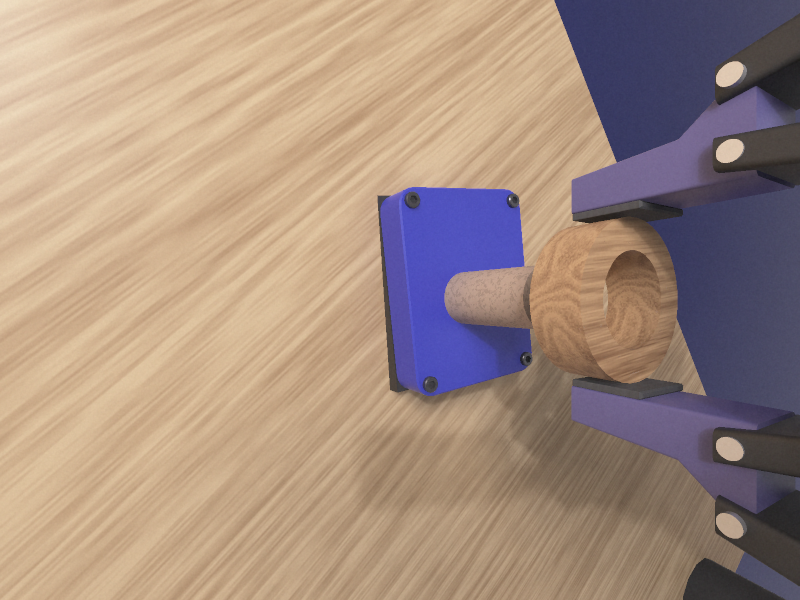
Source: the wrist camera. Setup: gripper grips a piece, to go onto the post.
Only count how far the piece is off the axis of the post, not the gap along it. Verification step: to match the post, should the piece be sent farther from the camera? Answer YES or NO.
YES
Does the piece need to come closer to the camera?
No.
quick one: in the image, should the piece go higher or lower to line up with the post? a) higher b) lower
a
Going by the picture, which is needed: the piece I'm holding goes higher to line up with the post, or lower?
higher
